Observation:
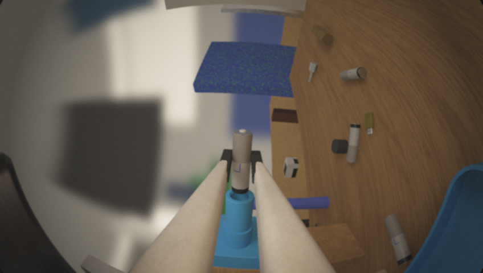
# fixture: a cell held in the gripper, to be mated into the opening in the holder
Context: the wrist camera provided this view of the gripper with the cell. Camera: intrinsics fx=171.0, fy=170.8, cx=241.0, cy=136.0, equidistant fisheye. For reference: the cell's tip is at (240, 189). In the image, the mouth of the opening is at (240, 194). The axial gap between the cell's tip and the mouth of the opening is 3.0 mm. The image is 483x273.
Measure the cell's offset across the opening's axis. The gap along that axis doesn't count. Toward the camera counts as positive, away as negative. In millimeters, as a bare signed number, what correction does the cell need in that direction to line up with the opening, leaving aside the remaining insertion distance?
3
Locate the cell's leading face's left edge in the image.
(231, 189)
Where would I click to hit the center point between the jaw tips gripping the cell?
(241, 154)
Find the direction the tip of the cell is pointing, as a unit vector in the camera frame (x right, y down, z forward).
[-0.04, 0.95, 0.30]
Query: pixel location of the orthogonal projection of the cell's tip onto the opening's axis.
(240, 191)
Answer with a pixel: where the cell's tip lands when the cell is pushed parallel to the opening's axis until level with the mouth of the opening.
(239, 192)
